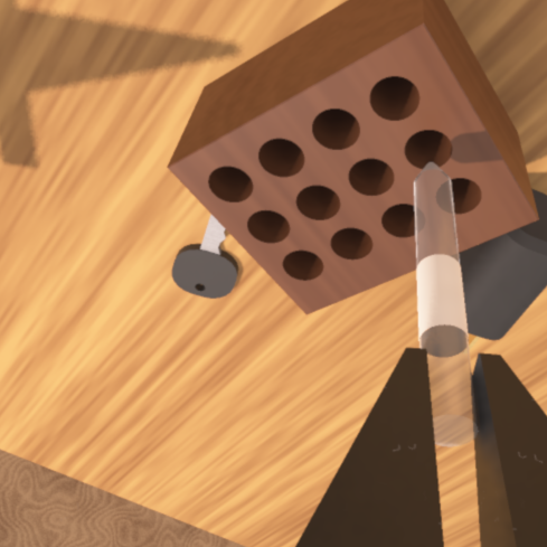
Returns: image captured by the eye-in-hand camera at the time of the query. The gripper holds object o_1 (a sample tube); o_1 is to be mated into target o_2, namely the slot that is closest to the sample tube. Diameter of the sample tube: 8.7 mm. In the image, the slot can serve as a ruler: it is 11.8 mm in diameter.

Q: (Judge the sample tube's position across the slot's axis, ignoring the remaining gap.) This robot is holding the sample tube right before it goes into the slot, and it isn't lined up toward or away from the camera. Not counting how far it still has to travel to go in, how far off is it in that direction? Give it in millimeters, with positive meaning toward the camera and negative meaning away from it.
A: -1 mm
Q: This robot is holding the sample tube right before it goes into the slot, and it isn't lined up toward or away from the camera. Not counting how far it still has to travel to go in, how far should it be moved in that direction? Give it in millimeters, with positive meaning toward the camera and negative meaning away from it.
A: +1 mm
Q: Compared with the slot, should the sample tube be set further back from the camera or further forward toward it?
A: Further forward
